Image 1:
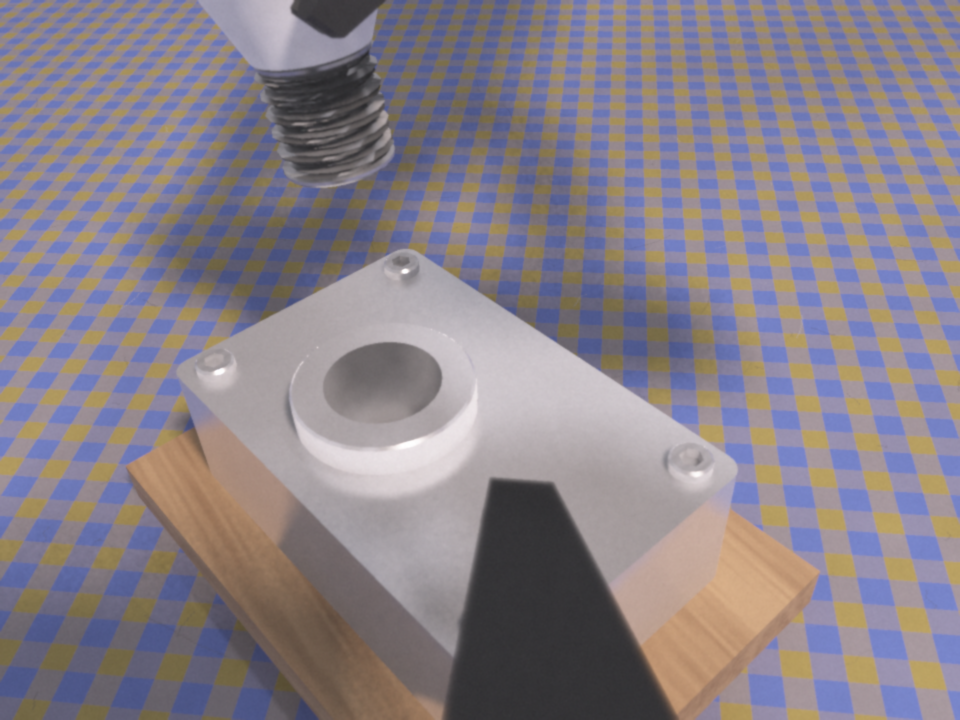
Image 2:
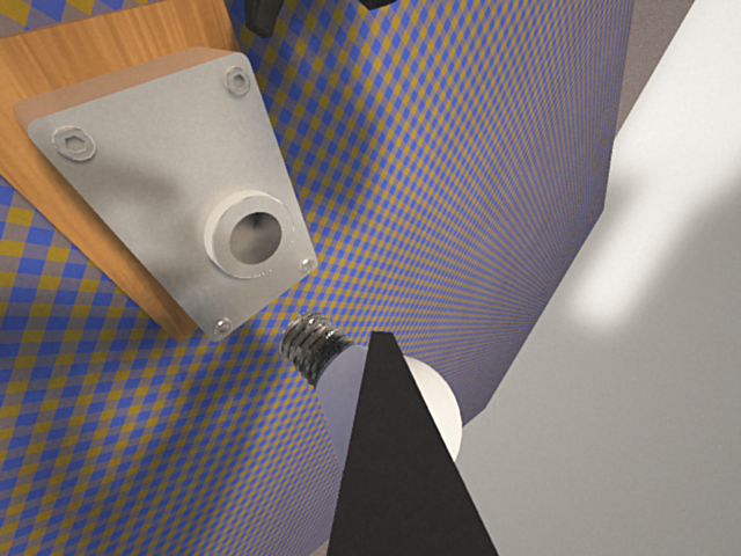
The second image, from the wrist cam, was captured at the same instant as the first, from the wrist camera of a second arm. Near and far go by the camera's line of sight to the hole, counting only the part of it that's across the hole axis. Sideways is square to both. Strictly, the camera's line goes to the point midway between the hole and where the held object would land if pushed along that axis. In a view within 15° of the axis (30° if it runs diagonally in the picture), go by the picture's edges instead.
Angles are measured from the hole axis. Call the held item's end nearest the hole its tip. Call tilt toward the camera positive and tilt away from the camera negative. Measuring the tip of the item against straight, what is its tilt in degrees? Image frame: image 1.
+7°
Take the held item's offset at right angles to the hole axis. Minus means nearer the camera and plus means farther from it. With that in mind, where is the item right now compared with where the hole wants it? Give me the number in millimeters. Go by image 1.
+19 mm
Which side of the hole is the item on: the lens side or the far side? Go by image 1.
the far side
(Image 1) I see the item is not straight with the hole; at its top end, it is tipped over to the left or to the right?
It is tipped to the left.
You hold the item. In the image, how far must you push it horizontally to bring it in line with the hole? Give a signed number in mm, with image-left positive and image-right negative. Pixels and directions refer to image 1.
-1 mm
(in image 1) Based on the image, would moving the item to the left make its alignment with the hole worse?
Yes
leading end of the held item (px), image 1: (340, 163)
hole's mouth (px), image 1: (382, 380)
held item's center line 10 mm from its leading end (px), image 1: (323, 97)
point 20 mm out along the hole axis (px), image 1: (366, 272)
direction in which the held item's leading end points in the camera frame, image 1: [0.15, 0.80, 0.57]
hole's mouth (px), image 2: (257, 239)
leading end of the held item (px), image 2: (299, 332)
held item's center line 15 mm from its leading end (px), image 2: (334, 364)
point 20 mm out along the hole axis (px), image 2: (294, 266)
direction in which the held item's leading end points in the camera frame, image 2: [-0.73, -0.54, 0.42]
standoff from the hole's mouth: 26 mm
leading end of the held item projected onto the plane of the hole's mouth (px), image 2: (254, 290)
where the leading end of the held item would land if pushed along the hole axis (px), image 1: (363, 304)
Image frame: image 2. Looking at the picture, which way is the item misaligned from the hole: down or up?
Down
